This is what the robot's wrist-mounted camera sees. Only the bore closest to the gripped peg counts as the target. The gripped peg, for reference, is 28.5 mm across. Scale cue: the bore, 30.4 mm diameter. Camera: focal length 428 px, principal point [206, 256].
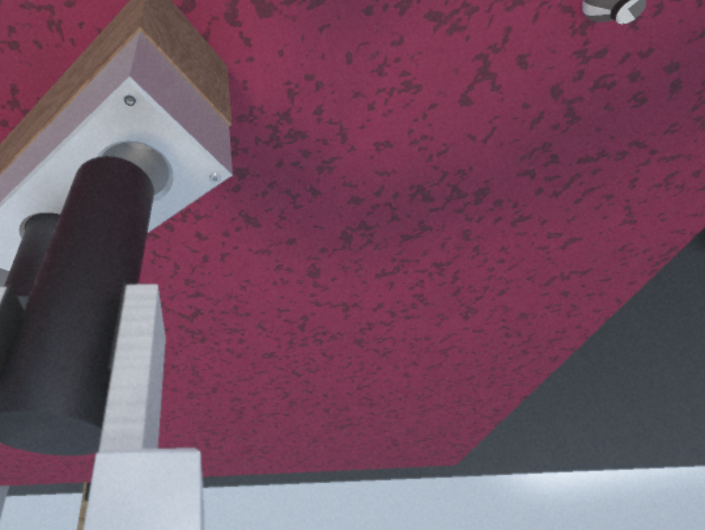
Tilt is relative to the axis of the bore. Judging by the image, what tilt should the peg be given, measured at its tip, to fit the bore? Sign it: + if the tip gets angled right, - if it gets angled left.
-2°
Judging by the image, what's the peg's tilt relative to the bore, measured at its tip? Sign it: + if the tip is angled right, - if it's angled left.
2°
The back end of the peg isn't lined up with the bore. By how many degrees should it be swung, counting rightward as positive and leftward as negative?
+2°
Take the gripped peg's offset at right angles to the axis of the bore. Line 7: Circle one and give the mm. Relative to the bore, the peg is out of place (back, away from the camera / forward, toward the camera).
Forward, toward the camera, 14.6 mm
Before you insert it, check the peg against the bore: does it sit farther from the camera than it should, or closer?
Closer
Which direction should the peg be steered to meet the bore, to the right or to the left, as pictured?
It should be steered to the right.
